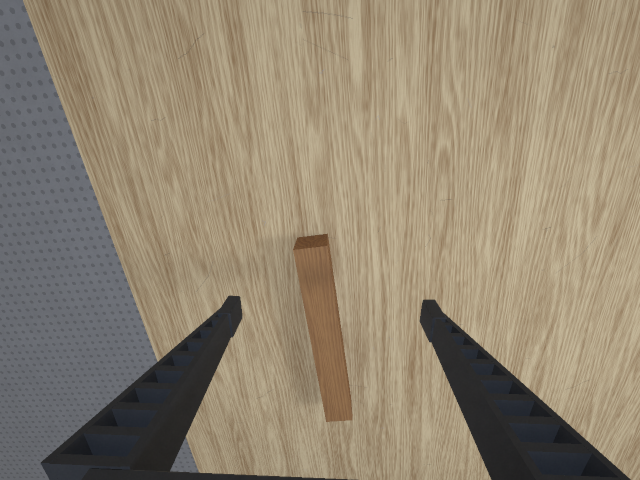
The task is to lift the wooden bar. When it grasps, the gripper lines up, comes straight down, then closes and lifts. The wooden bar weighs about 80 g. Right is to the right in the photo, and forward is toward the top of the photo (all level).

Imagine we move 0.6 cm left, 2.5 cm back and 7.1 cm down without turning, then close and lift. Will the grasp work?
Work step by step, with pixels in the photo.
Open fingertips: (262, 284) and (386, 286)
Their height above the table: 0.7 cm
Way in: clear.
The fingers overlap it by 2.1 cm from their tips.
Width at the pads: 2.7 cm
Once gripped, the pads press on it about 5° from head-on.
Weight: about 80 g
Center of mass: (326, 335), 4.8 cm horizontally from the middle of where it's gripped
The pads can hold that.
Answer: Yes

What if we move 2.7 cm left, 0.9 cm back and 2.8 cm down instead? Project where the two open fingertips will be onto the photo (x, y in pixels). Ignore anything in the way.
(217, 295) and (368, 297)

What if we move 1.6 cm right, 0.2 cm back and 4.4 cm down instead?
(280, 276) and (423, 278)

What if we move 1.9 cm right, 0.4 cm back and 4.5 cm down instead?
(285, 278) and (428, 280)

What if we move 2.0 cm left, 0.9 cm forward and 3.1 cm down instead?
(225, 270) and (380, 272)

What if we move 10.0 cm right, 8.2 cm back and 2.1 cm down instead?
(388, 384) and (532, 389)

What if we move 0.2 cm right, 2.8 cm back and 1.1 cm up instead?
(243, 357) and (423, 362)

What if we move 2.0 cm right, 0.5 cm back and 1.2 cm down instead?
(278, 303) and (445, 306)
